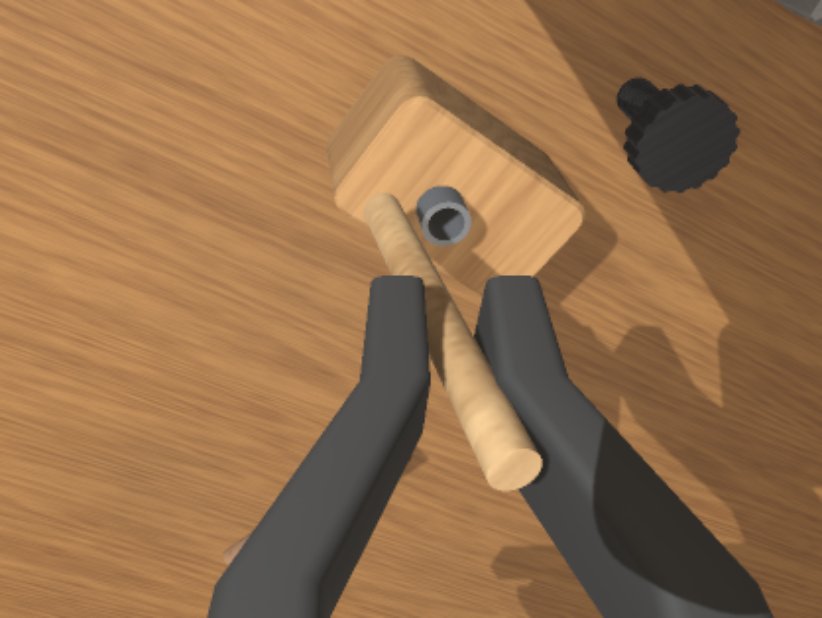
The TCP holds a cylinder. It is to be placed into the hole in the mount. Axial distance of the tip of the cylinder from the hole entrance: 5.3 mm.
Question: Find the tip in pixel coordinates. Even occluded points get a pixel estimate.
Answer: [382, 209]

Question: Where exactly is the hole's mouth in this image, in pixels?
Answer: [446, 224]

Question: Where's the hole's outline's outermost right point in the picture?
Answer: [464, 218]

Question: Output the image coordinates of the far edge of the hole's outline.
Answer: [450, 239]

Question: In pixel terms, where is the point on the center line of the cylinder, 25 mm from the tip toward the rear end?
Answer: [412, 270]

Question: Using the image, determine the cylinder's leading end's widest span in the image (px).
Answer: 37

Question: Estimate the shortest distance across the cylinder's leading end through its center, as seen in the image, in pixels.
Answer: 32

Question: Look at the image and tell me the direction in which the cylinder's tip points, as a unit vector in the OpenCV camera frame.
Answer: [-0.20, -0.54, 0.82]

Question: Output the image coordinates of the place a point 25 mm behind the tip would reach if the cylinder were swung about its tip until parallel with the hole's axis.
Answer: [397, 271]

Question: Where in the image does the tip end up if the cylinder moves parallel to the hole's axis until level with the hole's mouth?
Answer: [379, 198]

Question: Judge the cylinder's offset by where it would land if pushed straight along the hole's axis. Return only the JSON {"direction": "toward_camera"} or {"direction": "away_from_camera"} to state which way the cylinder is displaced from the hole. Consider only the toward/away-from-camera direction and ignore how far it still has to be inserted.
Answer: {"direction": "toward_camera"}

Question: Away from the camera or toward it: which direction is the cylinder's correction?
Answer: Away from the camera.

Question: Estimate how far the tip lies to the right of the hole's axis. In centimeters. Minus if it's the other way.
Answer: -1.26

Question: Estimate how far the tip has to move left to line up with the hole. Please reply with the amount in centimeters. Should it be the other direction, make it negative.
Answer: -1.26

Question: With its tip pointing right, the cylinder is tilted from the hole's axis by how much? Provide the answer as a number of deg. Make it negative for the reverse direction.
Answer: -7

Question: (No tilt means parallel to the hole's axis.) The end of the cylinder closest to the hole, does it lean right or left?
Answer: It leans left.
